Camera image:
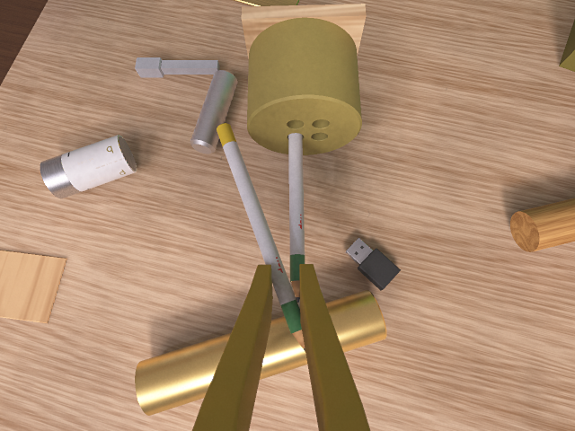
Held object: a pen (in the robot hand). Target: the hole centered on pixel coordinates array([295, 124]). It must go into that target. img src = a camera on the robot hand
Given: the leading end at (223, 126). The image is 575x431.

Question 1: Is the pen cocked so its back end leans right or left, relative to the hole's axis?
right
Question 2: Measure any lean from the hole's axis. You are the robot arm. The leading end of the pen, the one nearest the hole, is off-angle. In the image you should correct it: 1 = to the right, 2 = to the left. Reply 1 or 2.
1
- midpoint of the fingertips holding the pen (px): (285, 281)
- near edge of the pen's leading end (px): (222, 123)
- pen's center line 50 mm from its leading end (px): (253, 209)
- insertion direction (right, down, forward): [-0.01, -0.95, 0.30]
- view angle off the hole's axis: 59°
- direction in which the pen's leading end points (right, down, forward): [-0.35, -0.90, 0.27]
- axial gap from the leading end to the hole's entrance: 1.2 mm
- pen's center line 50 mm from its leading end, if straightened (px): (218, 214)
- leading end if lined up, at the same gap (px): (295, 126)
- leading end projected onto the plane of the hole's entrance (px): (223, 124)
